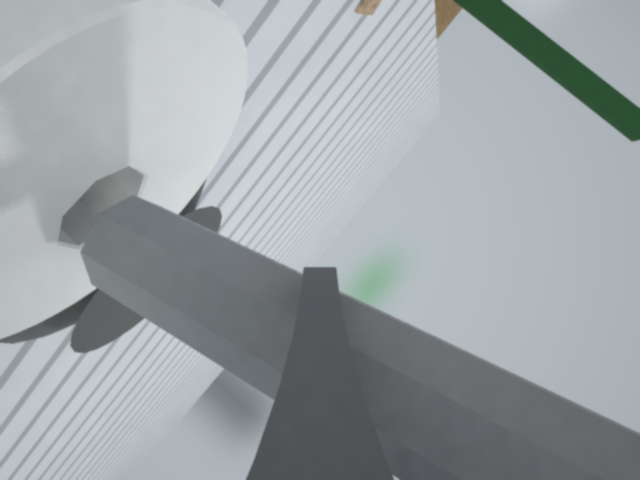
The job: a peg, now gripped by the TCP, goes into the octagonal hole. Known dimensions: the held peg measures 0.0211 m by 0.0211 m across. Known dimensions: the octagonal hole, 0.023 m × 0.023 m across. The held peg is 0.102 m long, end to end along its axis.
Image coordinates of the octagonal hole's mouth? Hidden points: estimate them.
x=104, y=208
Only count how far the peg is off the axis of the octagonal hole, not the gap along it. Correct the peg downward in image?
No
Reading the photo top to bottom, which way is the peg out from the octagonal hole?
Toward the bottom
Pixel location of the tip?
x=127, y=243
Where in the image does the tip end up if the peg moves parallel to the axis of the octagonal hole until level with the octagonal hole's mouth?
x=90, y=209
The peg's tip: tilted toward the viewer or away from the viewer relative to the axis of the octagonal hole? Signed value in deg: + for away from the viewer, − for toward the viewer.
26
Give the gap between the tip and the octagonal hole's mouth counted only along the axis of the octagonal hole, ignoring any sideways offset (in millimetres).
12 mm
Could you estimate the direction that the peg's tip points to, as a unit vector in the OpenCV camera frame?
[-0.81, -0.35, 0.46]
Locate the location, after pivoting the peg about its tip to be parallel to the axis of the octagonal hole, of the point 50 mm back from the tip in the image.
x=294, y=399
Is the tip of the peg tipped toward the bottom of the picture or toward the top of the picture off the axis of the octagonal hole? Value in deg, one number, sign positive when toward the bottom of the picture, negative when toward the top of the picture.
10
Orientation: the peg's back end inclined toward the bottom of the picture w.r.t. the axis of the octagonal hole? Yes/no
No
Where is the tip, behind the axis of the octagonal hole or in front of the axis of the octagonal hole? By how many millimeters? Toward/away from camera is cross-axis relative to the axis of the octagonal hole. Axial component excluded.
In front, 5 mm
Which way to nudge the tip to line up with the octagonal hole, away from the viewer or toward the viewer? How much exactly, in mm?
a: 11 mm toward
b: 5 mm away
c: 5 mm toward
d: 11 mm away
b
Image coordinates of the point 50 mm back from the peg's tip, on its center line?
x=308, y=342
